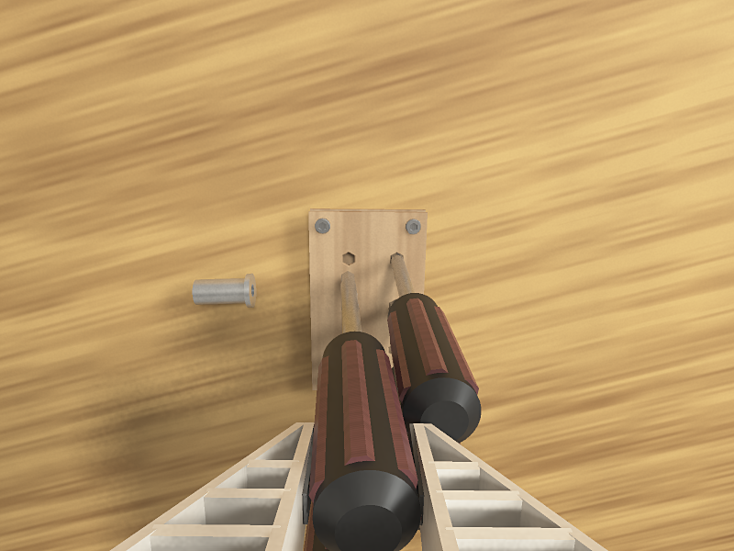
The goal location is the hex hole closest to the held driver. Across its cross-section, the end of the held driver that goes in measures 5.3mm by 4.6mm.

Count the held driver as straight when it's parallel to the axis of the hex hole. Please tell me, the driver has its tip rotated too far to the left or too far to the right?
Too far to the left.

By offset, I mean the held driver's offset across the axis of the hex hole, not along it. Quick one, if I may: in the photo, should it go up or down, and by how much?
Up, 1.6 mm

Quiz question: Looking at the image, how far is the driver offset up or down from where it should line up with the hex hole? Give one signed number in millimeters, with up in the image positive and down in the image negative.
-1.6 mm

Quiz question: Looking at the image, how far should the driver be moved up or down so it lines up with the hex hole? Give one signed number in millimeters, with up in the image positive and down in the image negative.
+1.6 mm
